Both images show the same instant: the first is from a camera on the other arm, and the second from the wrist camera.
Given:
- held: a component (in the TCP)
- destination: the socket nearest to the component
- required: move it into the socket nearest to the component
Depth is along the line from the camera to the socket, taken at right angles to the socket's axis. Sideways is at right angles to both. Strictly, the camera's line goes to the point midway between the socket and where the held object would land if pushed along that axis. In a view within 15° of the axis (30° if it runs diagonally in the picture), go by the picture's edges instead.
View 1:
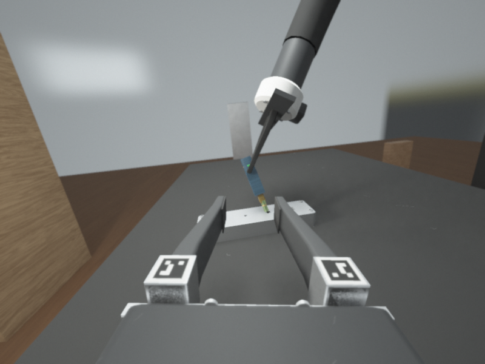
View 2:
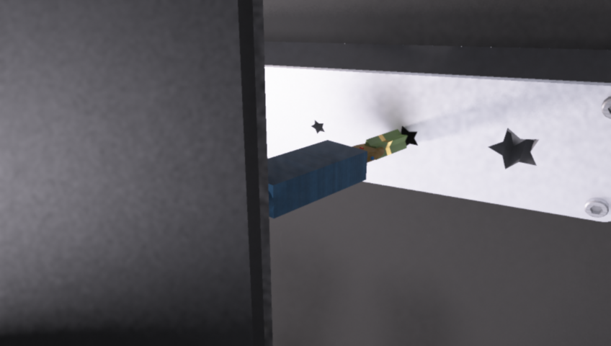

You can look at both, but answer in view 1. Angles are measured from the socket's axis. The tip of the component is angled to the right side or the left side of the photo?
It is angled to the right side.

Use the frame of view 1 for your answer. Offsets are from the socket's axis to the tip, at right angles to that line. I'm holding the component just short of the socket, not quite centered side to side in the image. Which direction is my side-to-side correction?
Rightward.

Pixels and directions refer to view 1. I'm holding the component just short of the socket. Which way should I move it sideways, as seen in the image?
Right.

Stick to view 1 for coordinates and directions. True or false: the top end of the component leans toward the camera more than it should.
False

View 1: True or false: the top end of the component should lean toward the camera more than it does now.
True
